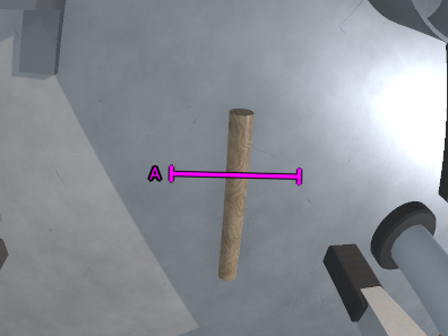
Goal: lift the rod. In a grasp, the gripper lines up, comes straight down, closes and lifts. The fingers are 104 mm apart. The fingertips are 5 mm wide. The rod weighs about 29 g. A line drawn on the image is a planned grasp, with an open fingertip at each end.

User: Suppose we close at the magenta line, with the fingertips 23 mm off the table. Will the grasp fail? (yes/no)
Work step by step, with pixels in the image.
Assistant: Open fingertips: (171, 173) and (299, 176)
Way in: clear.
Between the pads: nothing. They close 4 mm short of it.
Answer: yes
